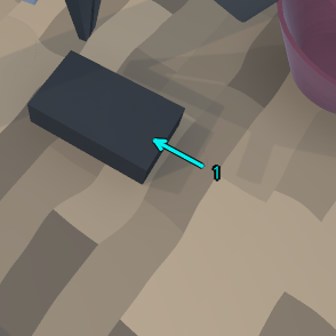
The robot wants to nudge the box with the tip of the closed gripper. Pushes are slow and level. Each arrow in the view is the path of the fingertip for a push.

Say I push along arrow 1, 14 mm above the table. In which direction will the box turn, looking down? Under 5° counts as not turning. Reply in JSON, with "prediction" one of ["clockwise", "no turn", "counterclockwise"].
{"prediction": "no turn"}
